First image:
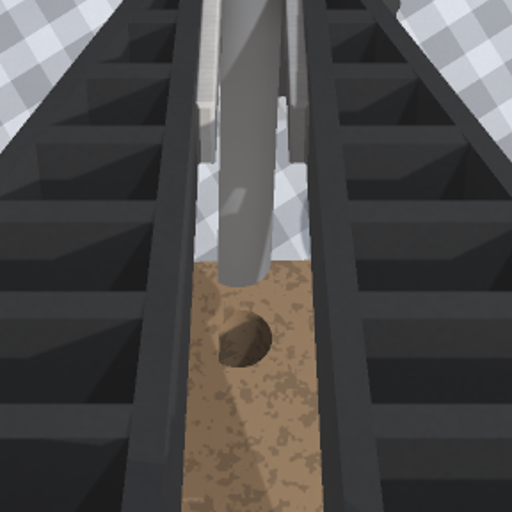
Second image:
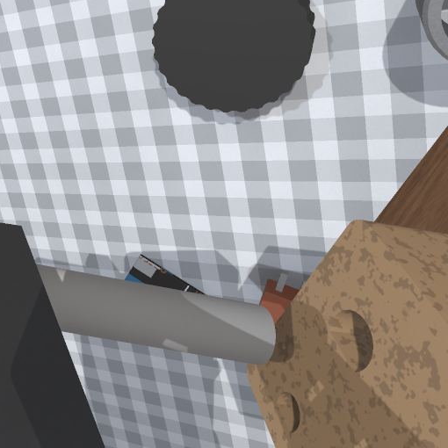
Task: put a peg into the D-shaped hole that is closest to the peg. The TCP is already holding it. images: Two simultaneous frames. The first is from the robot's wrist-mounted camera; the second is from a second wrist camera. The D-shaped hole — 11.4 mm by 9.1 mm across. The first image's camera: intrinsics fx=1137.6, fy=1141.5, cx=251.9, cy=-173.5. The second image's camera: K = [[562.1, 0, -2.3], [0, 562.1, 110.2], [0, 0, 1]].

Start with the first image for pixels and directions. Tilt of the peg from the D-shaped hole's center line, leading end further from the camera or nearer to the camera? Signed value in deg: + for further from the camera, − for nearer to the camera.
-2
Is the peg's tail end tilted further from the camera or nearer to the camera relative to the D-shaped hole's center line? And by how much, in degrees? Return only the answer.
further, 2°
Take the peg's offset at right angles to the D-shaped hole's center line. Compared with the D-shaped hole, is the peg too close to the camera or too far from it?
Too close
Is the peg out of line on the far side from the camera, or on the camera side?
On the camera side, 1 mm.
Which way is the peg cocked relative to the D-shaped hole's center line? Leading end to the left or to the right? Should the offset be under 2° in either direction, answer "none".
none
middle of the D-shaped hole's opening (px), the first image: (238, 338)
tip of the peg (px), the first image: (237, 260)
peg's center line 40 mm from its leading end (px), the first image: (242, 58)
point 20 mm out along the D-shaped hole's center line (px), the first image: (237, 254)
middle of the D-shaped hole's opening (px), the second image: (350, 340)
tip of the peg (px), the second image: (257, 334)
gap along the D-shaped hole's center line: 20 mm
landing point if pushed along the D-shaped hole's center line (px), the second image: (353, 347)
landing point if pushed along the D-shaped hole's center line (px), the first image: (238, 345)
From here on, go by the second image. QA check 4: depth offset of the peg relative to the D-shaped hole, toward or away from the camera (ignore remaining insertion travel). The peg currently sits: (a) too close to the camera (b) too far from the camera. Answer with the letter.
a
